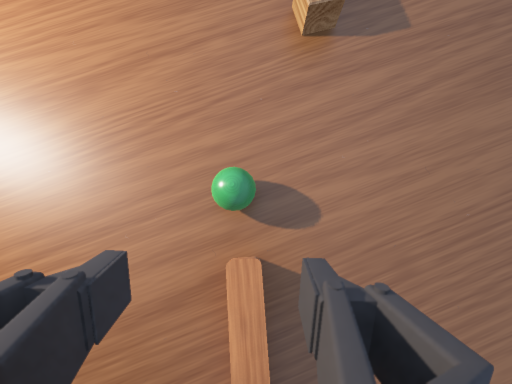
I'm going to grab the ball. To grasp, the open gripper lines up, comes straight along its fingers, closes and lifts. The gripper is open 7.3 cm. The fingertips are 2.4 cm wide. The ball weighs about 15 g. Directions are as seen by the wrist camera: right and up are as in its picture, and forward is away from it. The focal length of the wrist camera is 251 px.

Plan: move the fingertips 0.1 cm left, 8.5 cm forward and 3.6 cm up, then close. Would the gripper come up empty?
Yes

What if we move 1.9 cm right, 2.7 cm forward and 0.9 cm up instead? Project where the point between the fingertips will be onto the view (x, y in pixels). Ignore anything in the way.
[259, 245]

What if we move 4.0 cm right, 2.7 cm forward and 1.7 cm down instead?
[298, 292]

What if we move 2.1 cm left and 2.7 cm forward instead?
[183, 262]

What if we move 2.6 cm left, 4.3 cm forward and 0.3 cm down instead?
[184, 259]
